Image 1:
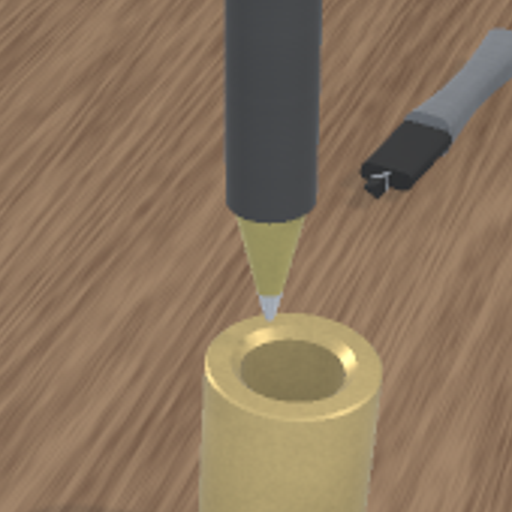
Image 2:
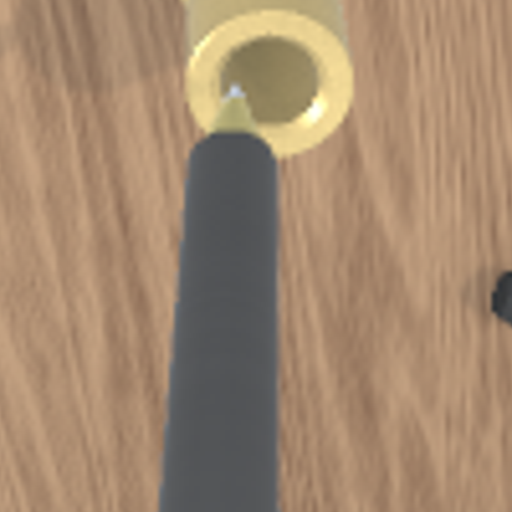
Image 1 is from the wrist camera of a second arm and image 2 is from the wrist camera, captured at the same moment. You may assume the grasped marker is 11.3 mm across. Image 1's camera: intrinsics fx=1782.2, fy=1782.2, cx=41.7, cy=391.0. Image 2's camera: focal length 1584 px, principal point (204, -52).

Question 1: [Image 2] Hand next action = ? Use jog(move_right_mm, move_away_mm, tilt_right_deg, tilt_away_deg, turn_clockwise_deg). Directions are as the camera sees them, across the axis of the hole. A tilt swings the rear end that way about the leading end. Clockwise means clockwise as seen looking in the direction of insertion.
jog(4.7, 2.3, 2, -2, 0)
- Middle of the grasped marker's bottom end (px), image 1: (269, 318)
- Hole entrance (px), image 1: (293, 362)
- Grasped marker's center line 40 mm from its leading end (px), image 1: (272, 45)
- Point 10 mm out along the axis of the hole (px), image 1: (298, 300)
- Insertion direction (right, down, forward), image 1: [0.02, 0.78, 0.62]
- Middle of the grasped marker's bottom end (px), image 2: (235, 89)
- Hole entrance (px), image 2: (270, 87)
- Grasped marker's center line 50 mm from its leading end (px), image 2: (225, 334)
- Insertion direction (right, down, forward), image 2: [0.00, -0.41, 0.91]
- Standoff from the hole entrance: 4 mm
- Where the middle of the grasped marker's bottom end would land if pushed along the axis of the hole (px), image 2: (234, 74)
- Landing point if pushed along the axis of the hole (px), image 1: (267, 343)
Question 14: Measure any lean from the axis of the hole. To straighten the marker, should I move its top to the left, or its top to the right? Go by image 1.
Top to the right
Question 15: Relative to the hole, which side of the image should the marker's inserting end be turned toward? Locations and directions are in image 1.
Left
